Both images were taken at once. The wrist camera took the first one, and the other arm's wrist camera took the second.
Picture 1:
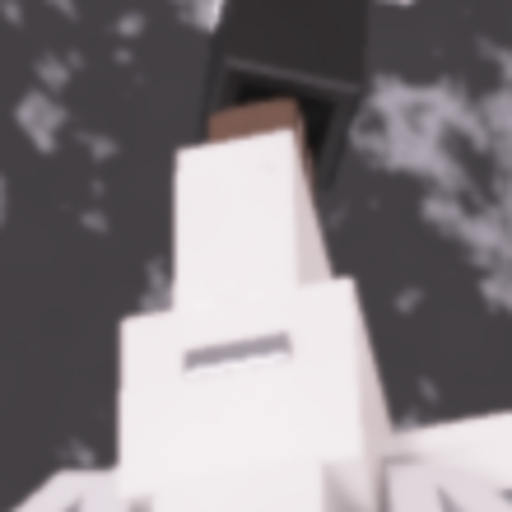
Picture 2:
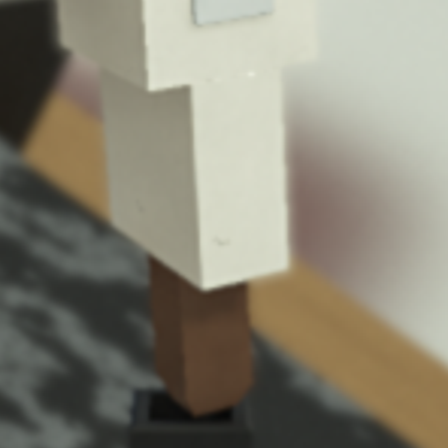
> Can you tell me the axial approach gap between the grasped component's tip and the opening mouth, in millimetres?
0.4 mm
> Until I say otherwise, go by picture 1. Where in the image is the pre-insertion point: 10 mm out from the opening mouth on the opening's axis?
(268, 233)
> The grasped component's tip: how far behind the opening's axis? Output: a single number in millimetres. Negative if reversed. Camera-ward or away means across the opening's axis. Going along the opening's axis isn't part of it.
-0.4
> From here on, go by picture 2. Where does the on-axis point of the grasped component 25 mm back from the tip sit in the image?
(186, 80)
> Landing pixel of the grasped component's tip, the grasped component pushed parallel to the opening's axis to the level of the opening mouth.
(205, 406)
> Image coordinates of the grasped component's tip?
(205, 401)
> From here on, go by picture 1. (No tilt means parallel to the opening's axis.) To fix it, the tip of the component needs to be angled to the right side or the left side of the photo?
It needs to be angled to the right side.
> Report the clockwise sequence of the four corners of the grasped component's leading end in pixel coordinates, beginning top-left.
(227, 109), (283, 98), (295, 144), (240, 154)
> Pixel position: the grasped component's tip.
(261, 127)
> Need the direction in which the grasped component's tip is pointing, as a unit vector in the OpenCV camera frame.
[-0.01, -0.55, 0.83]
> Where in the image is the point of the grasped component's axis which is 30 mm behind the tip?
(269, 442)
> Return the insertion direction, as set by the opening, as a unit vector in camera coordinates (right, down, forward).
[0.07, -0.62, 0.78]
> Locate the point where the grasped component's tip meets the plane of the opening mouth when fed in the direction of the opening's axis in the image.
(262, 122)
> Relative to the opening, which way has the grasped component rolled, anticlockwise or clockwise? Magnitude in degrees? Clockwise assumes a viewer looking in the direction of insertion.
Anticlockwise, 26°
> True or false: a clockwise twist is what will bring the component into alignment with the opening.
True
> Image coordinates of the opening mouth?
(278, 129)
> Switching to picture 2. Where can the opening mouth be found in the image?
(190, 405)
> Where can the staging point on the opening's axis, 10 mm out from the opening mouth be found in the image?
(190, 279)
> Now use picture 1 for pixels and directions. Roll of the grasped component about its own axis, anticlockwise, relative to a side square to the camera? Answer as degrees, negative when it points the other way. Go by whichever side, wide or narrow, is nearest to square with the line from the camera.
12
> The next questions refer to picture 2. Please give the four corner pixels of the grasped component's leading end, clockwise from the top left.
(173, 397), (216, 386), (237, 404), (194, 415)
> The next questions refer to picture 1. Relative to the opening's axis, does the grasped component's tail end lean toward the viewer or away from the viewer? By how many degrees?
Toward, 5°
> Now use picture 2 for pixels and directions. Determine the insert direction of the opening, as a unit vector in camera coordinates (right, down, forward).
[0.00, 0.96, 0.29]
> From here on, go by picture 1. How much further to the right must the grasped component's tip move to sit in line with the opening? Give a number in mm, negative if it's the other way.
1.1
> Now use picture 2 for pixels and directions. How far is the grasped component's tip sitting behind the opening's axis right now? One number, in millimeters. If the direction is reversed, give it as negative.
-0.2
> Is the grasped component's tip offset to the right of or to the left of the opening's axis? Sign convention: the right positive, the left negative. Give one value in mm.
1.1
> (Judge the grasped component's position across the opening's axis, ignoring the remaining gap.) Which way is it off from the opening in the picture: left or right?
Right
